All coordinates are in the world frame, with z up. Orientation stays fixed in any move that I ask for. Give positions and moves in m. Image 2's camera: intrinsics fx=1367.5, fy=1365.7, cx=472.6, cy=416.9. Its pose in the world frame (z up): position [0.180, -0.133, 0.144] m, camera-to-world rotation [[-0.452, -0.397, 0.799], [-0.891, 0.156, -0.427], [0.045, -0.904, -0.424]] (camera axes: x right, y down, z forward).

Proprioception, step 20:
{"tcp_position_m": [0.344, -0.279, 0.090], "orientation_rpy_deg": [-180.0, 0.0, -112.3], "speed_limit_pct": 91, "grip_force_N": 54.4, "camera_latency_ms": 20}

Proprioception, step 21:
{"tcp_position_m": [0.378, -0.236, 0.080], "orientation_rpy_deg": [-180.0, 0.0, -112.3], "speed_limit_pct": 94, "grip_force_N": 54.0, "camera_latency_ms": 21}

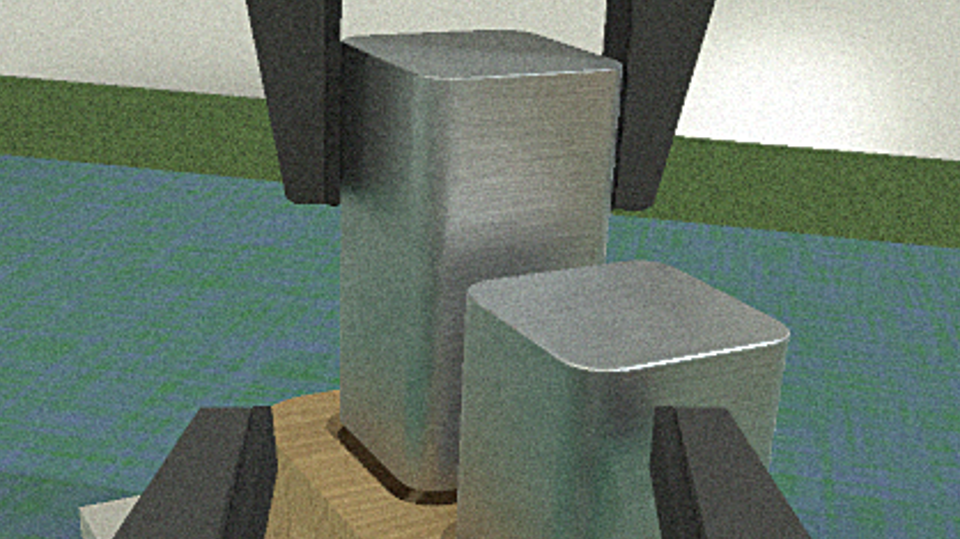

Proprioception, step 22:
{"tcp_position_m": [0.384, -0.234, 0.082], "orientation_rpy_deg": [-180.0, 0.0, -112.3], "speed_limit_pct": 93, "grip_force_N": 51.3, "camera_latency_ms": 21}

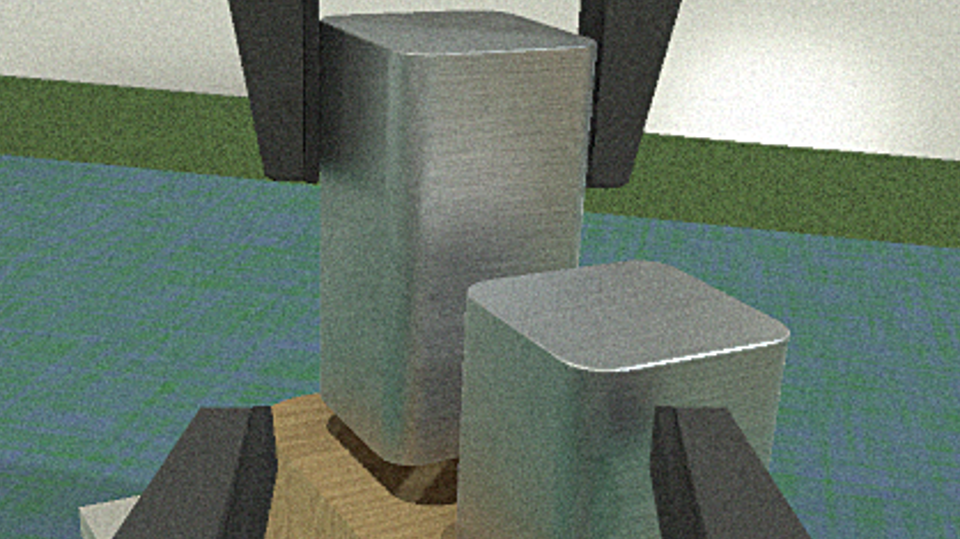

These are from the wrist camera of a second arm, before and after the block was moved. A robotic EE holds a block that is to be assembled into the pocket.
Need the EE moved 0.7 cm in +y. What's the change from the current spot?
[0.000, 0.007, 0.000]
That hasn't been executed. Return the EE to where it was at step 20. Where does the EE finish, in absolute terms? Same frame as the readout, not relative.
[0.344, -0.279, 0.090]
